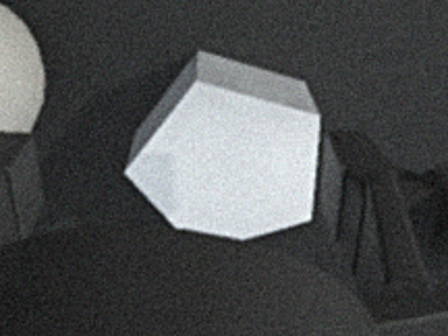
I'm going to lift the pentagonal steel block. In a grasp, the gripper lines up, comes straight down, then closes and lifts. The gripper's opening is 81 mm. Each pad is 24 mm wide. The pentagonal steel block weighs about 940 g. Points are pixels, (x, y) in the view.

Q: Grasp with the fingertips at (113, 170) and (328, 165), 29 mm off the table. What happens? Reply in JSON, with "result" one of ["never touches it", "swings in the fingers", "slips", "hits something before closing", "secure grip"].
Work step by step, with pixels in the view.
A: Way in: clear.
The fingers overlap it by 4 mm from their tips.
Width at the pads: 69 mm
Once gripped, the pads press on it head-on.
Weight: about 940 g
Center of mass: (229, 151), 2 mm horizontally from the middle of where it's gripped
The pads can hold that.
Answer: {"result": "secure grip"}
